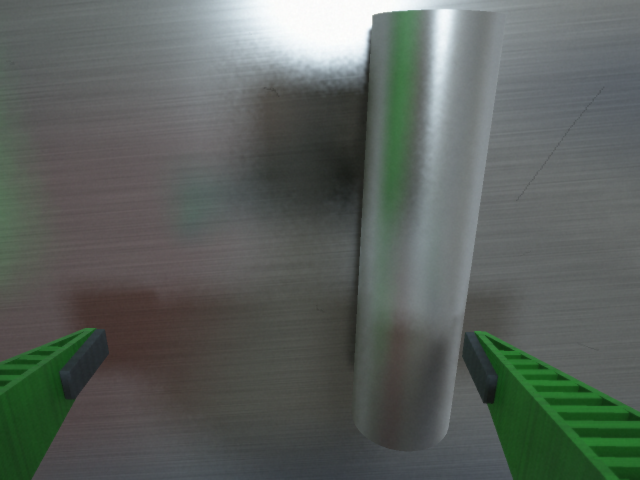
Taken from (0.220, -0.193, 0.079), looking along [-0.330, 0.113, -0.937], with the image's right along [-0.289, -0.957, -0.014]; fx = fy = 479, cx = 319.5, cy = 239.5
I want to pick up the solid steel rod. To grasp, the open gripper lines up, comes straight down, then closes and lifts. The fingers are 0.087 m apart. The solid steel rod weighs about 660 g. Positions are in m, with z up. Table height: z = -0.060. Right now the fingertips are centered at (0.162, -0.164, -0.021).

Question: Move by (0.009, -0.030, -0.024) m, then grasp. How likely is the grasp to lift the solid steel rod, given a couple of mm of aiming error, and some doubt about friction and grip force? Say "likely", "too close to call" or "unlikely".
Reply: likely

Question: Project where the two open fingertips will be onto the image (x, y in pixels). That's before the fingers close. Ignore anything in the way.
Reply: (227, 242) and (541, 244)

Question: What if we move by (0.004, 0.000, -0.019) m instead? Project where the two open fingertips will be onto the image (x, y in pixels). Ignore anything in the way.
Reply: (131, 290) and (441, 292)
